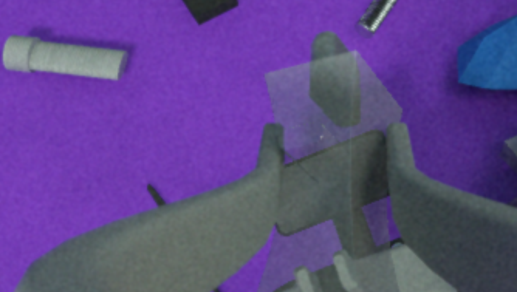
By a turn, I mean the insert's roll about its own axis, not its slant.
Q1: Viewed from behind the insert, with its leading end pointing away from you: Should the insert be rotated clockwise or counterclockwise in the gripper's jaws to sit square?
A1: clockwise

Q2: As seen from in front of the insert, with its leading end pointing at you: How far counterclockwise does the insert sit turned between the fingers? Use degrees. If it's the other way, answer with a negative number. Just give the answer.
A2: -25

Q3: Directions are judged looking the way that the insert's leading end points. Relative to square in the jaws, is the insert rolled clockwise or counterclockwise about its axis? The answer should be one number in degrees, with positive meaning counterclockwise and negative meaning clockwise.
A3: 25

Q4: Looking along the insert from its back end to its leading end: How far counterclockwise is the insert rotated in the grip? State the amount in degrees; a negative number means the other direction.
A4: 25
